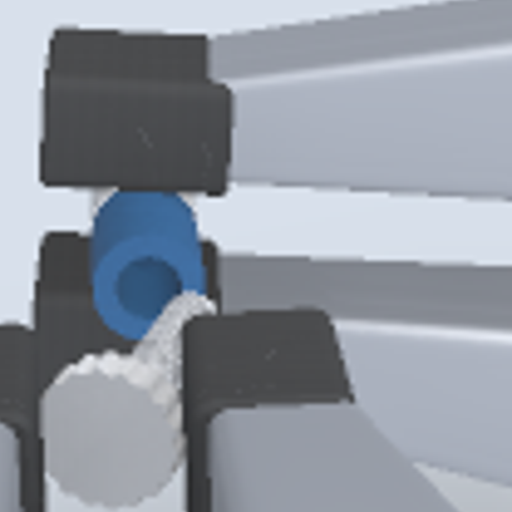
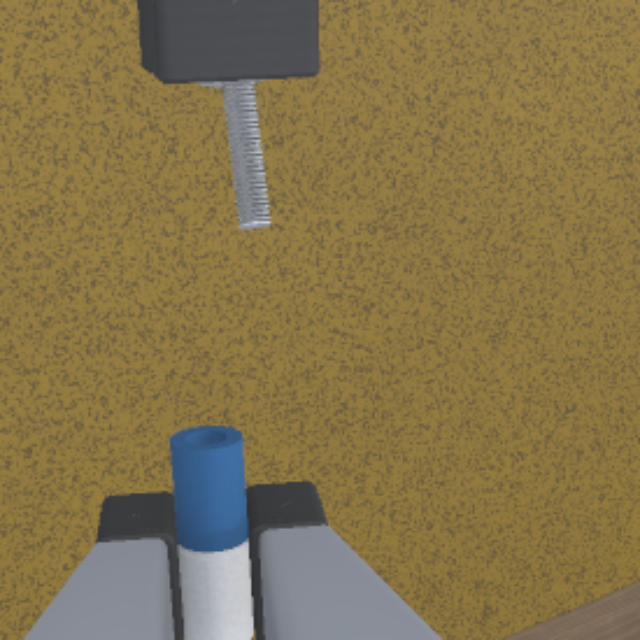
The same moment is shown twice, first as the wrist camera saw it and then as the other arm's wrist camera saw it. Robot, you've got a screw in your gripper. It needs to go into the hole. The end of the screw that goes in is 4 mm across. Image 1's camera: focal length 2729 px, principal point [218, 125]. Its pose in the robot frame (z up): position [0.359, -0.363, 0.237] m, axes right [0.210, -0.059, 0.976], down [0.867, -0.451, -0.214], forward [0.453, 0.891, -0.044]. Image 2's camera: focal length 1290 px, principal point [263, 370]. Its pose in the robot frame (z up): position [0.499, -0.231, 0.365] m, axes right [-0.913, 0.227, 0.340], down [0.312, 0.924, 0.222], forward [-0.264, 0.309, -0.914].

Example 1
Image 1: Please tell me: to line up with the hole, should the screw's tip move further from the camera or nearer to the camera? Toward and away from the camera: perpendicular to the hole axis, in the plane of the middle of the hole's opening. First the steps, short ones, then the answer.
Image 1: tip at [193, 318], hole at [149, 288]
Image 2: tip at [255, 226], hole at [206, 437]
Let g be the gap along the axis, d the offset away from image 1's camera, and s the offset to the right in image 1
s ≈ 3.1 mm
In image 1 it looks 2.3 mm out along the axis: 0.34 g + 0.94 d - 0.02 s = 2.3
In image 2 it looks 24.1 mm out along the axis: 0.94 g - 0.05 d - 0.33 s = 24.1
Solving: g = 26.4 mm, d = -7.0 mm
Final answer: further
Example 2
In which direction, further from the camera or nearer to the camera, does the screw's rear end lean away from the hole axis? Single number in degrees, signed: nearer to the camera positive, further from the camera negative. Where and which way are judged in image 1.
-1
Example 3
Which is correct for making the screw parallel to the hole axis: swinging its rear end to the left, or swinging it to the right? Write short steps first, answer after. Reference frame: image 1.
Tip at [193, 318]
20 mm back along its center line: [107, 437]
If it were straight, that would be at [206, 430]
The difference has a component of 100.1 px to the left
At about 16.0 px/mm, that's 100.1 / 16.0 = 6.3 mm
Its rear end leans asin(6.3 / 20) = 18° that way, so its tip points to the right
Final answer: right
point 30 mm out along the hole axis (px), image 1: [160, 436]
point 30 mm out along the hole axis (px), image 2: [189, 195]
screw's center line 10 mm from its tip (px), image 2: [244, 141]
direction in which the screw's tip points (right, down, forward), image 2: [0.12, 0.99, -0.02]
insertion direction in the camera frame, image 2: [0.05, 0.96, 0.28]
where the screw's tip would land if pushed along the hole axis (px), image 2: [266, 438]
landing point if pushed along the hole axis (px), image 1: [179, 201]
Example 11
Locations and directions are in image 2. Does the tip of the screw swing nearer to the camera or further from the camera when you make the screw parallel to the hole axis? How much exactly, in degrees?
18 degrees further
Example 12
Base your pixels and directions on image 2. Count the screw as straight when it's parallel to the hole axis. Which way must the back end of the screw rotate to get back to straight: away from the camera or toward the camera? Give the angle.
Toward the camera, 18°
